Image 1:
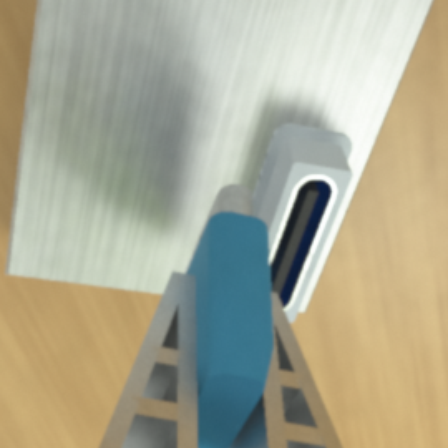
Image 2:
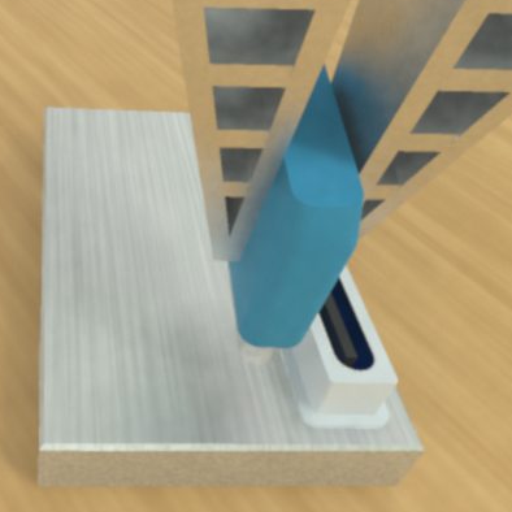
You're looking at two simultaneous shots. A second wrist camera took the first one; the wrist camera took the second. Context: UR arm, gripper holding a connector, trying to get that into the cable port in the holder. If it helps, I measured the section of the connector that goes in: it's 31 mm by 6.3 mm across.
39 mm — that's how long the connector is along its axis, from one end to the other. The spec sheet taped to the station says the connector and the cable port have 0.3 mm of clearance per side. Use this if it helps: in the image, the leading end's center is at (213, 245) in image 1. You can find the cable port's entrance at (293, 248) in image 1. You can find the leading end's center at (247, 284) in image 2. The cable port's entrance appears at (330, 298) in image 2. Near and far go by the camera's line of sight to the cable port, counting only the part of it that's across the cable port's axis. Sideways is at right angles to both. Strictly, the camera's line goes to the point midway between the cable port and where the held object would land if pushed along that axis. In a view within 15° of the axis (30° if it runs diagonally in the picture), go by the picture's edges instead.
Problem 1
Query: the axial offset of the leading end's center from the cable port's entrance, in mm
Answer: 3.0
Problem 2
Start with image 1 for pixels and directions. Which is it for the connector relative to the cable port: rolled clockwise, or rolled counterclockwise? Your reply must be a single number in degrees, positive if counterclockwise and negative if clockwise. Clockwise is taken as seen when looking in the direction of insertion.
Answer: -3
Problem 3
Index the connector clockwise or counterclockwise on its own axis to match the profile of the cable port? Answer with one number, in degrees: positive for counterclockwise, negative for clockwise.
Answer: 3
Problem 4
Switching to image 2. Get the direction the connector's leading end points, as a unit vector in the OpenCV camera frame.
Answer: [-0.01, 0.60, 0.80]
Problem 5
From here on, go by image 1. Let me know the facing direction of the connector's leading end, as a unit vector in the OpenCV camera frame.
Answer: [0.00, -0.77, 0.64]
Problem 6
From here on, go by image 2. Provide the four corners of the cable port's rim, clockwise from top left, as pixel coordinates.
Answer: (290, 239), (323, 240), (380, 369), (339, 369)
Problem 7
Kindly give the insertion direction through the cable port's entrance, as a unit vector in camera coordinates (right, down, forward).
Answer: [-0.07, 0.73, 0.68]
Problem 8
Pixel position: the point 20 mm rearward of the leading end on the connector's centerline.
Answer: (274, 213)
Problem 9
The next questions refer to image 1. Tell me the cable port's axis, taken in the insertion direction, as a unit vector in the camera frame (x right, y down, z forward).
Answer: [-0.11, -0.65, 0.75]
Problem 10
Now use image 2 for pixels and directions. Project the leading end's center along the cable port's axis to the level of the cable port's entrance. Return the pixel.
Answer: (243, 296)
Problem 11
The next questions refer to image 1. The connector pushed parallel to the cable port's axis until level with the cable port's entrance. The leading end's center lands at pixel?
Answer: (211, 235)
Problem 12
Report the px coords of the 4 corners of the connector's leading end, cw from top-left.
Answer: (222, 180), (257, 189), (205, 300), (174, 294)
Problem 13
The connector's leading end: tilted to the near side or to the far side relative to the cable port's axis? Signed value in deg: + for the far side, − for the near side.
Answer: -8
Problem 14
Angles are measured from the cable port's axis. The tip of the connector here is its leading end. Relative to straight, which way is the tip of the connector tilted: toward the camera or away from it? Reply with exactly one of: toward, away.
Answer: toward
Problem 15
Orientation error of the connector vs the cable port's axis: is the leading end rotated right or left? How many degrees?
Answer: 8 degrees right
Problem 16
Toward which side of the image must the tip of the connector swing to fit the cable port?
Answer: Left
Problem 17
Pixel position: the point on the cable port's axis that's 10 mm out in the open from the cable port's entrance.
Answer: (303, 281)
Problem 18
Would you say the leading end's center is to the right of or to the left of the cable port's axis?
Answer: left
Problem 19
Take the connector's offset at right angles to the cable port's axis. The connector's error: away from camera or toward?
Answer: Toward the camera.
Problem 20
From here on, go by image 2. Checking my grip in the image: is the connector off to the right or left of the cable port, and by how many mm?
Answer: Left, 14.1 mm
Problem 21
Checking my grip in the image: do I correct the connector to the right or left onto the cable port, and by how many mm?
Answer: Right, 14.1 mm
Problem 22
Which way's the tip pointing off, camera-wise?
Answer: Away from the camera.
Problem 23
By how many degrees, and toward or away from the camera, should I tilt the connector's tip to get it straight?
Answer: 11 degrees, toward the camera.
